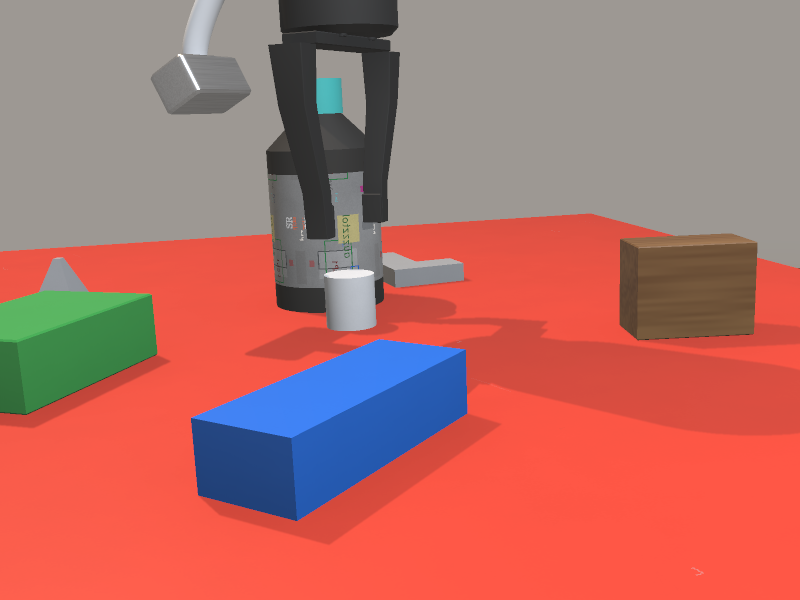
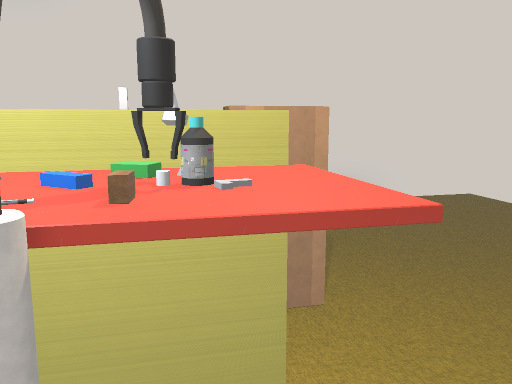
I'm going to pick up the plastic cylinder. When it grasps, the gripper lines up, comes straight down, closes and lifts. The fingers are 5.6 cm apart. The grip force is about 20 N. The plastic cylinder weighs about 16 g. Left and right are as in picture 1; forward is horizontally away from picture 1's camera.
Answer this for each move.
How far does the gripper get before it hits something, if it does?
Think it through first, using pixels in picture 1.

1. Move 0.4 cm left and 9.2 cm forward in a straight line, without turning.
Path of the gripper's tip: (350, 229) to (350, 211)
Height above the table: 5.4 cm to 5.4 cm
After 1.5 cm, a finger hits the bottle at (371, 146).
Answer: About 1.5 cm
